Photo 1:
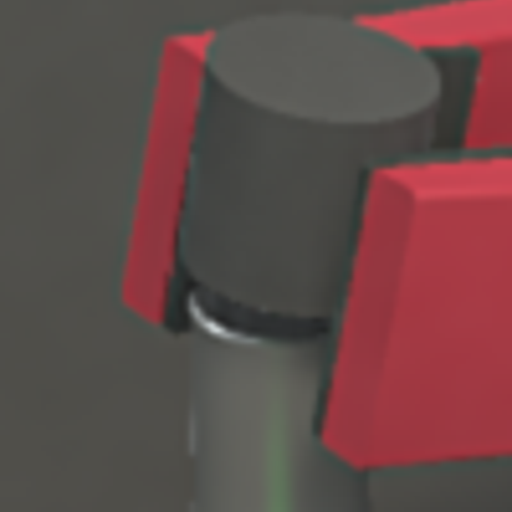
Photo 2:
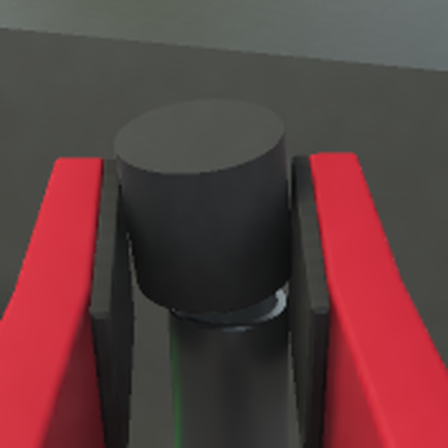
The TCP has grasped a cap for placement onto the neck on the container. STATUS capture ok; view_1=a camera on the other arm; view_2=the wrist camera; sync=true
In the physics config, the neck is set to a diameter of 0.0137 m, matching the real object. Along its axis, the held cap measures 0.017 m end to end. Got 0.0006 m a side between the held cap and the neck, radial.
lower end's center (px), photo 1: [293, 262]
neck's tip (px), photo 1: [281, 298]
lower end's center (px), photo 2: [215, 271]
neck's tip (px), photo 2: [228, 300]
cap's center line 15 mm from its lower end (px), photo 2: [200, 148]
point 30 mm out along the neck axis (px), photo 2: [223, 32]
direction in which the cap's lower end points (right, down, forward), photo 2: [0.08, 0.81, 0.58]
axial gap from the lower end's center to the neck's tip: 3.7 mm
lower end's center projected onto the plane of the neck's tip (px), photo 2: [216, 301]
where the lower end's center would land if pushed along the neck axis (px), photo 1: [293, 304]
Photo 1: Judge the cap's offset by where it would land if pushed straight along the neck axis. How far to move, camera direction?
1.0 mm away from the camera.
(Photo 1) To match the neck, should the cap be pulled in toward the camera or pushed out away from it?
Pushed out
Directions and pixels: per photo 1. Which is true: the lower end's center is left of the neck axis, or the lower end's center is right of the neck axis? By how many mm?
right, 0.9 mm
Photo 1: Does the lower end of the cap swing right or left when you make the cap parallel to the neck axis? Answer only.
right
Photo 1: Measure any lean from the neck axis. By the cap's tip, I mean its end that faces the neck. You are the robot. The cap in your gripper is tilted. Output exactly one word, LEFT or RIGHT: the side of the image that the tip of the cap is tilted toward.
LEFT
